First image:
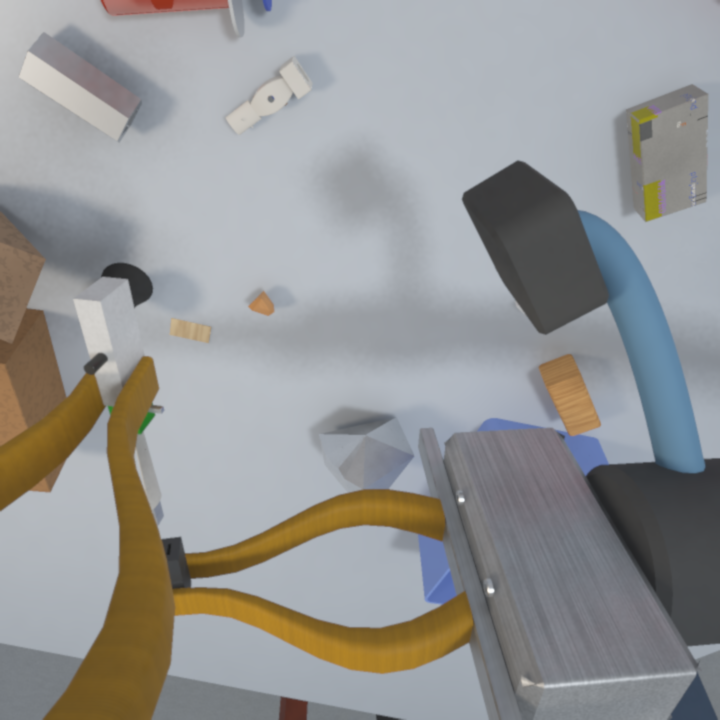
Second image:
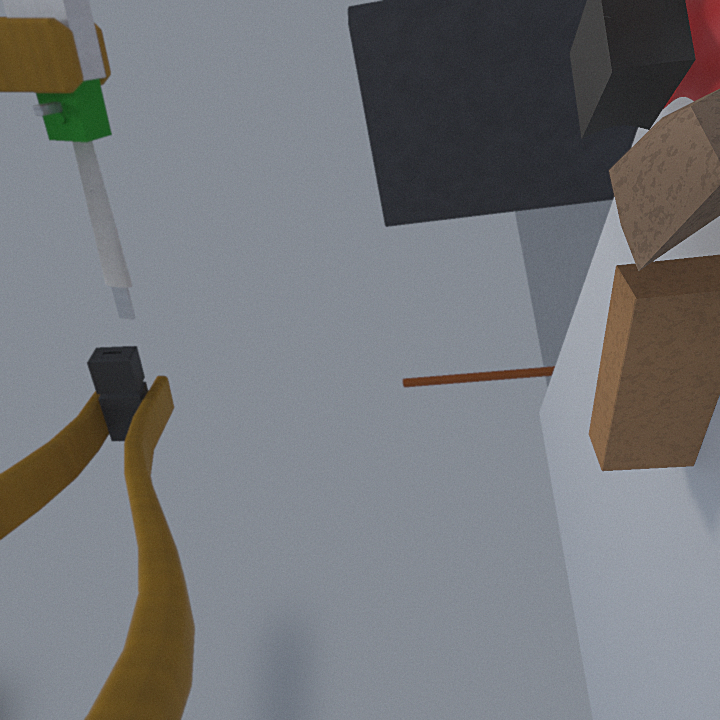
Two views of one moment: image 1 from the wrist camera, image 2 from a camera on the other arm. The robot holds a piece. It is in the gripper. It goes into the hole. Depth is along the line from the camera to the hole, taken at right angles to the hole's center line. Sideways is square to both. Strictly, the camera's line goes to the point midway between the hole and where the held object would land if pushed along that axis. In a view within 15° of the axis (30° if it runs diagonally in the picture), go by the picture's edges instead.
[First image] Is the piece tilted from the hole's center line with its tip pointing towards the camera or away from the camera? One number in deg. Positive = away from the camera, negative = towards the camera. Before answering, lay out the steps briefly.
Tip at x=160, y=520
50 mm back along its center line: x=124, y=381
If it were straight, that would be at x=124, y=381
The difference has a component of 0.0 px away from the camera
At about 2.23 px/mm, that's 0.0 / 2.23 = 0.0 mm
Its rear end leans asin(0.0 / 50) = 0° that way
Answer: 0
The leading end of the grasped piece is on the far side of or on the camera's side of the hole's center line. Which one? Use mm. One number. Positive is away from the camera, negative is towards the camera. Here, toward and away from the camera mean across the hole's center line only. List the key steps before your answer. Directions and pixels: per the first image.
The first image: tip at x=160, y=520, hole at x=168, y=549
The second image: tip at x=127, y=318, hole at x=112, y=352
Let g be the gap along the axis, d the offset away from the first image's camera, and s the offset to the right in the first image
s ≈ -0.4 mm
In the first image it looks 8.5 mm out along the axis: 0.65 g + 0.76 d = 8.5
In the second image it looks 6.5 mm out along the axis: 0.88 g - 0.05 d - 0.48 s = 6.5
Solving: g = 7.4 mm, d = 4.8 mm
Answer: 4.8
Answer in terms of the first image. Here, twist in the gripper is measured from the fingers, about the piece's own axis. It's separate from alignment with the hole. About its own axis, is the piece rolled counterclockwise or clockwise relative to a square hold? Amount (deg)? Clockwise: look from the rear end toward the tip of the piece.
clockwise, 10°
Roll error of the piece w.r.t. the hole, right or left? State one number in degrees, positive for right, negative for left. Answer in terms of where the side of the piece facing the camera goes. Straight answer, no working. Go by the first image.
-20
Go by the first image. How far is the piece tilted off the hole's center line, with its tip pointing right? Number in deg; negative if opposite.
0
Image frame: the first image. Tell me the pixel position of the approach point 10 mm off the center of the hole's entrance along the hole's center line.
x=163, y=526
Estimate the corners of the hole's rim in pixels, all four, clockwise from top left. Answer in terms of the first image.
x=167, y=543, x=171, y=543, x=169, y=554, x=166, y=555
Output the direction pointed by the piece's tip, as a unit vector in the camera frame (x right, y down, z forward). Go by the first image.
[-0.03, 0.84, 0.55]
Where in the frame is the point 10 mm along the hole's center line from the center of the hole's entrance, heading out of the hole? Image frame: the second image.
x=100, y=312
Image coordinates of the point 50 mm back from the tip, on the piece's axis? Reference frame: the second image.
x=60, y=55
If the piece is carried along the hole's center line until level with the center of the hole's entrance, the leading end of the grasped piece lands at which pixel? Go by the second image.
x=135, y=347
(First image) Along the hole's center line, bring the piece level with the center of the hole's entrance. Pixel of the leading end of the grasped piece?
x=164, y=537
